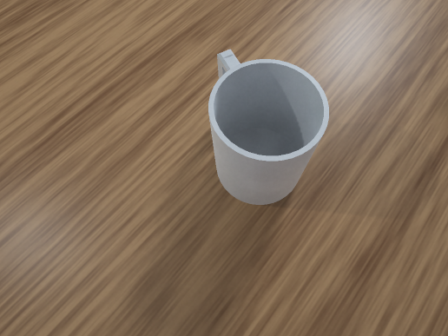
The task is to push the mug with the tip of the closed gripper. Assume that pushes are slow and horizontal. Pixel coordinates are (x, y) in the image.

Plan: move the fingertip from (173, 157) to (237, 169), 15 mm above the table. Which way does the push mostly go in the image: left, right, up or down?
right

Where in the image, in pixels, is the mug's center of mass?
(258, 137)

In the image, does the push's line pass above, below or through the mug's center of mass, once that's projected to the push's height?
Below it

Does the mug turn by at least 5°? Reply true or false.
true
